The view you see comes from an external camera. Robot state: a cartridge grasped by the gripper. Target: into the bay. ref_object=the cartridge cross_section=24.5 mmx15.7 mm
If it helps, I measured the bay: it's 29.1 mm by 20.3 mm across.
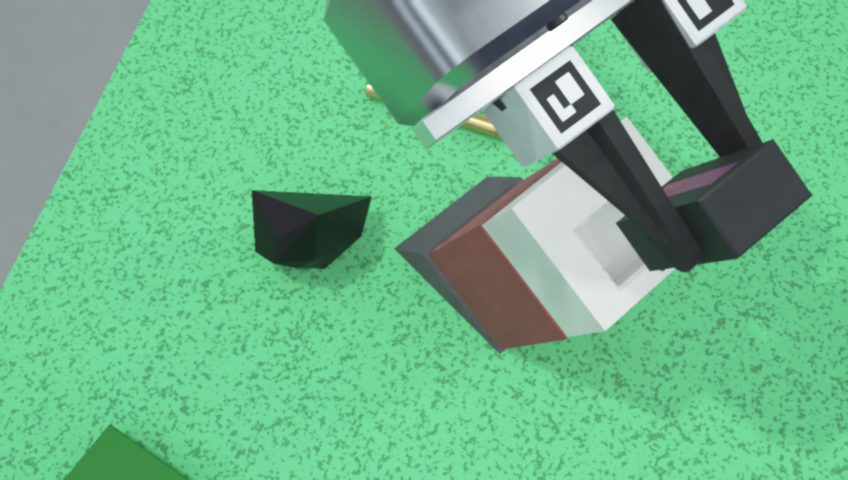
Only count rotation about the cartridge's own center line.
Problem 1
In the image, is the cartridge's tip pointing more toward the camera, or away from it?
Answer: Away
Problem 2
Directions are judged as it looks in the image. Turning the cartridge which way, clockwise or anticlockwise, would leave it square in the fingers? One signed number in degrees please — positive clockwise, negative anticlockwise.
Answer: 0
